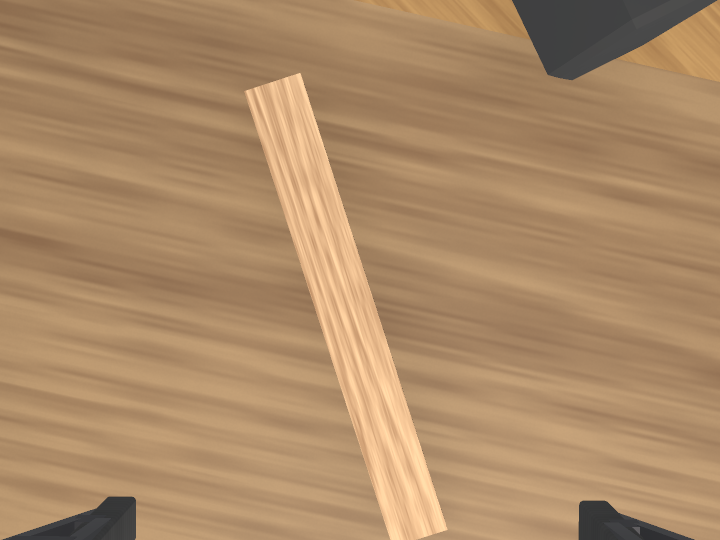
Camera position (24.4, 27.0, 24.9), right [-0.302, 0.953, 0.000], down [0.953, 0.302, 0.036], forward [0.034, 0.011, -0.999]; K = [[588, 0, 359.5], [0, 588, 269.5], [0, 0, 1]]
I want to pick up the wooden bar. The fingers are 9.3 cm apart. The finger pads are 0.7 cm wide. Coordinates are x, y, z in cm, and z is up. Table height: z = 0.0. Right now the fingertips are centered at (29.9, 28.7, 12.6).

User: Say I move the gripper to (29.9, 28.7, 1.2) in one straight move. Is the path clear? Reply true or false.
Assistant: true
